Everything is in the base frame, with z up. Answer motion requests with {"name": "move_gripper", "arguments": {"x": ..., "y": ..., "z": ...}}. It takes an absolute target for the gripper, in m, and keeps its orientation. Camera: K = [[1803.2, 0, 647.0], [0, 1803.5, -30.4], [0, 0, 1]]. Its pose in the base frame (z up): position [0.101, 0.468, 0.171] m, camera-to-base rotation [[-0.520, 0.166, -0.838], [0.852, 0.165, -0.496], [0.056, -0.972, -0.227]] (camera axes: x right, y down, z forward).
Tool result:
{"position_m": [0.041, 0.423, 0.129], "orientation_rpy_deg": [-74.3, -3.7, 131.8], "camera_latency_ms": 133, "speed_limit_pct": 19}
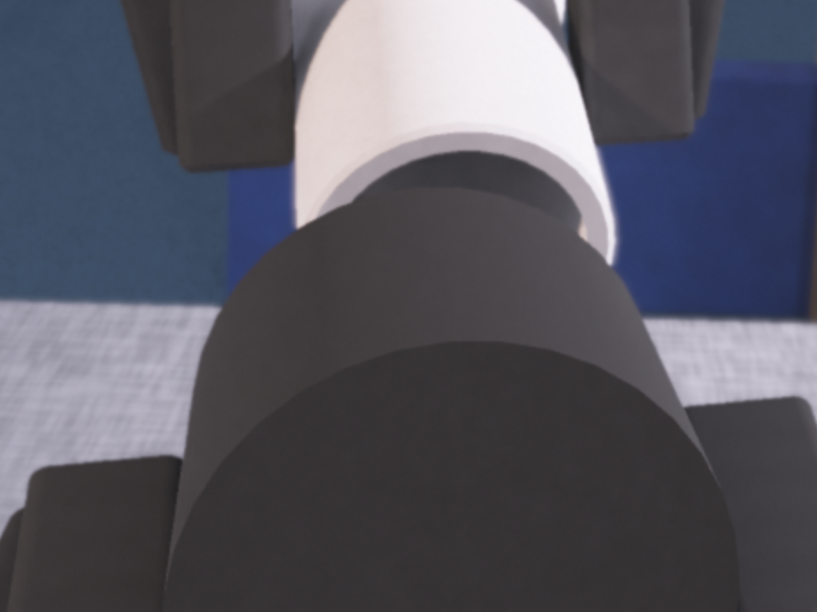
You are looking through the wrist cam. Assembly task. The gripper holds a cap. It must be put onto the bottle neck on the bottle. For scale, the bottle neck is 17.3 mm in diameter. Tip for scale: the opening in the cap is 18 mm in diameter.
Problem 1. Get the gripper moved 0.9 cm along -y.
{"name": "move_gripper", "arguments": {"x": 0.041, "y": 0.414, "z": 0.129}}
